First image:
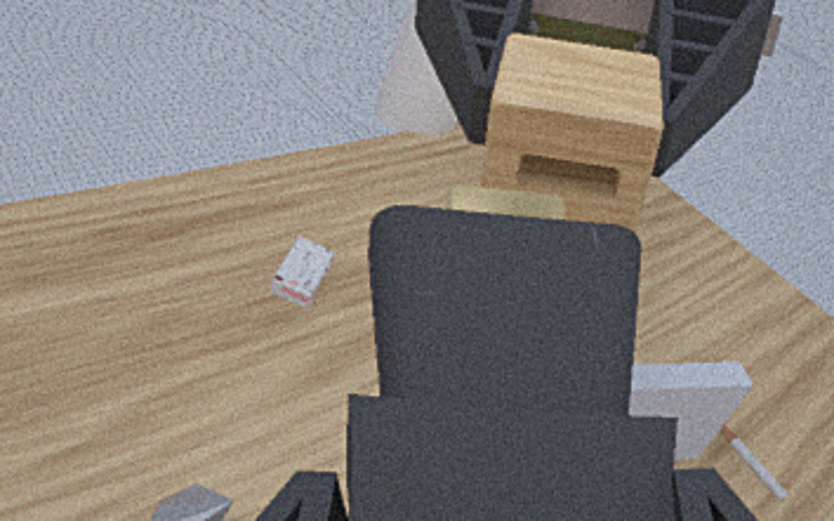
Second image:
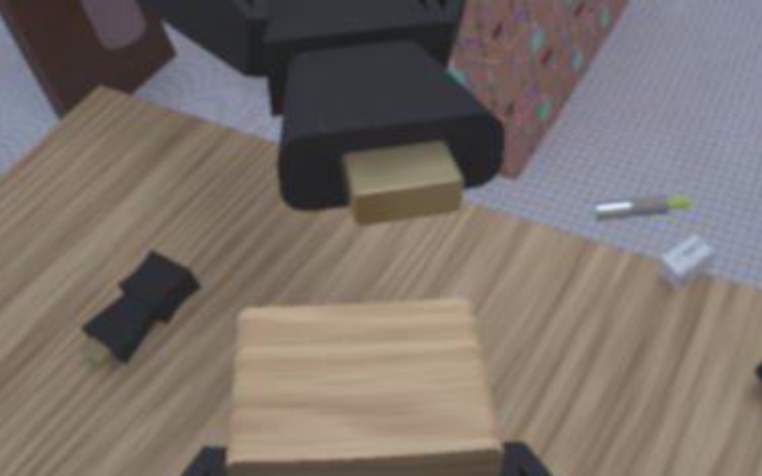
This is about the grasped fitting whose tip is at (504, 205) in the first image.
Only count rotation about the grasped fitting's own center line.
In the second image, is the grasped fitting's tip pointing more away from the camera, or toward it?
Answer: Toward
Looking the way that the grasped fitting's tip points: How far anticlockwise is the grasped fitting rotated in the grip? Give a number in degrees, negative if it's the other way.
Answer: -8
